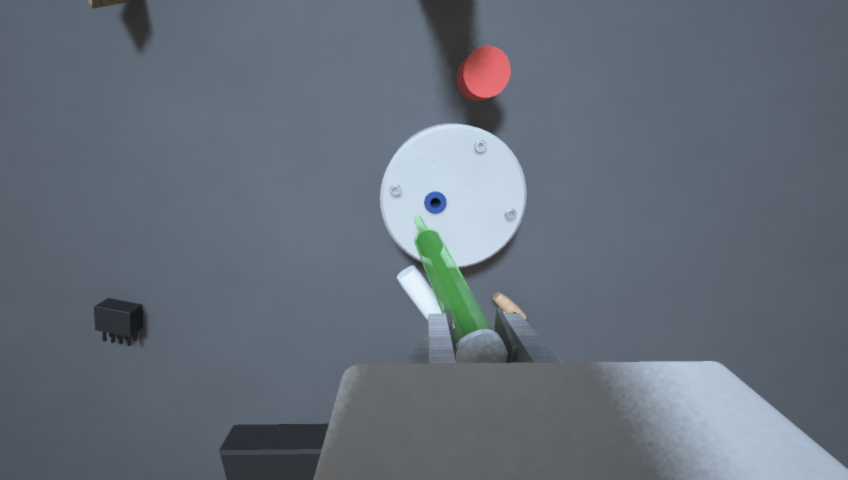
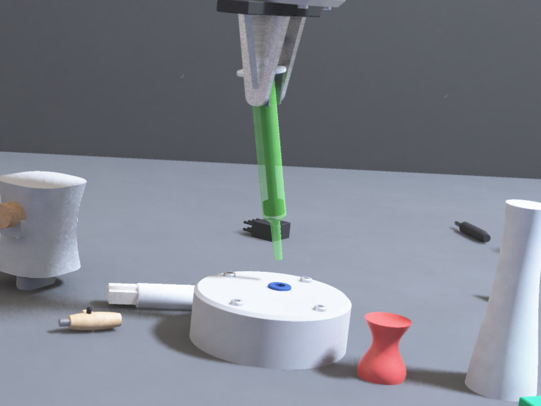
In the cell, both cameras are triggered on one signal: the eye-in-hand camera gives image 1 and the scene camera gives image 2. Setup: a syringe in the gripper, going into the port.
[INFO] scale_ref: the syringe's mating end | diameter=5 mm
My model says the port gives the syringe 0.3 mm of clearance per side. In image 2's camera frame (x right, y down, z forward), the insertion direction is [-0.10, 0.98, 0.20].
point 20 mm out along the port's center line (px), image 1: (437, 212)
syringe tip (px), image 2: (278, 259)
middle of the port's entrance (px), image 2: (279, 285)
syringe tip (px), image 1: (417, 218)
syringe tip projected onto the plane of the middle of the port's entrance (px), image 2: (276, 279)
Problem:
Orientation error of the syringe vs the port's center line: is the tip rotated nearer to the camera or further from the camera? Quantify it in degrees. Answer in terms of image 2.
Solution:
further, 8°
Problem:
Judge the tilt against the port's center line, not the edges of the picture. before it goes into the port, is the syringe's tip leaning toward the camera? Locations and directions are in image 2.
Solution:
no
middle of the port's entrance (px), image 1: (435, 203)
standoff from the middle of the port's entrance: 10.6 mm
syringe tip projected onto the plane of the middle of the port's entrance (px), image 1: (417, 213)
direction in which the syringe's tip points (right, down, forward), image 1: [-0.20, -0.45, 0.87]
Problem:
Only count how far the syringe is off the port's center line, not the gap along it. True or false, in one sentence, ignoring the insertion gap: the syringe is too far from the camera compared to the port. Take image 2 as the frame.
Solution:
True, it is too far from the camera.
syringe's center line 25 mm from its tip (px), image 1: (428, 241)
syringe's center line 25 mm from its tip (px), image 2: (274, 212)
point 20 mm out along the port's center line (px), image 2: (284, 246)
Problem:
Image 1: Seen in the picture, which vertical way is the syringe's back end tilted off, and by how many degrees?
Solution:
Down, 7°
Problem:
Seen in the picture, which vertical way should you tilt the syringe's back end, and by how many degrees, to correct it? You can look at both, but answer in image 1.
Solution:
Up, 7°
